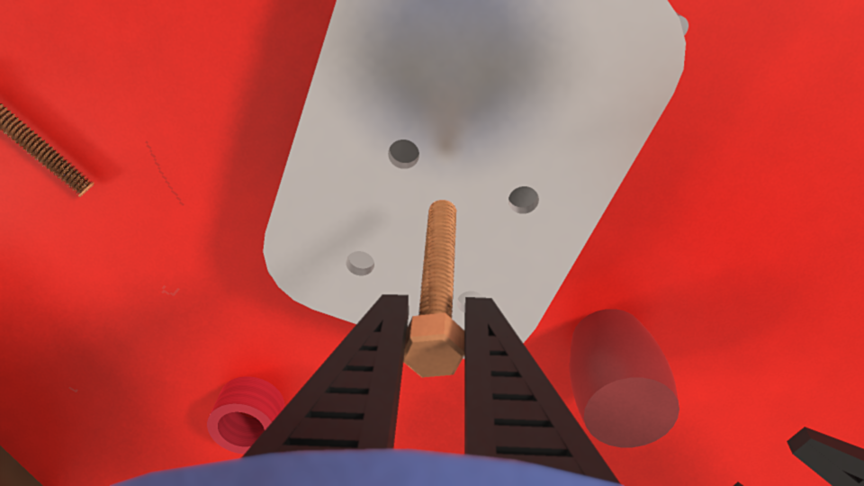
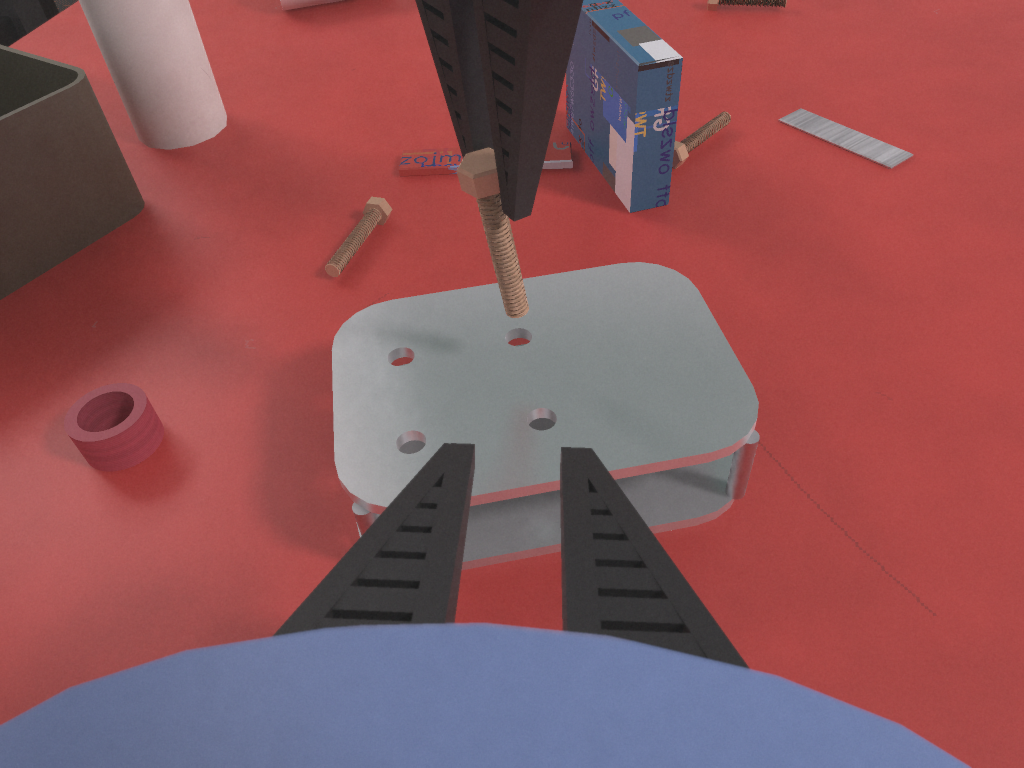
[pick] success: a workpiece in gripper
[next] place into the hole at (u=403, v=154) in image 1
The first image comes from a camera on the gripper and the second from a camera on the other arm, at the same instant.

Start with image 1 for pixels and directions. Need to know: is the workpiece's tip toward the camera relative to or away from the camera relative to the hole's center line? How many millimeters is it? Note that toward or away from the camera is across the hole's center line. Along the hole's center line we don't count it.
Away, 3.9 mm
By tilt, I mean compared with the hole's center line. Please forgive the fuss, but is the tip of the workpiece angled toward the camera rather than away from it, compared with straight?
Yes
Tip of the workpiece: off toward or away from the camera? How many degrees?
Toward, 7.8°
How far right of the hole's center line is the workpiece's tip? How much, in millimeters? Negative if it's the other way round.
10.2
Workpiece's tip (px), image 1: (442, 210)
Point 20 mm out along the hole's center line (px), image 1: (396, 190)
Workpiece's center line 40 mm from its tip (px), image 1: (433, 347)
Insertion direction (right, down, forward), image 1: [0.04, -0.48, 0.87]
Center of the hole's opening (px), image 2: (518, 337)
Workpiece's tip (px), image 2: (517, 310)
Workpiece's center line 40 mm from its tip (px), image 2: (483, 170)
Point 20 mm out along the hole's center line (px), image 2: (514, 278)
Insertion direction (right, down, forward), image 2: [0.06, 0.70, 0.71]
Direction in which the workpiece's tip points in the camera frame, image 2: [0.18, 0.64, 0.74]
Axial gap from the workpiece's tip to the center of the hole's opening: 18.5 mm
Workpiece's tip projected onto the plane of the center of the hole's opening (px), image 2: (521, 364)
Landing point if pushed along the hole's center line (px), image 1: (444, 175)
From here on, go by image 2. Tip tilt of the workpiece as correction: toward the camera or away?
As correction, the tip should be tilted 3.3° toward the camera.
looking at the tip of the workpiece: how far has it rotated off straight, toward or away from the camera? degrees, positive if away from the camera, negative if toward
+3.3°
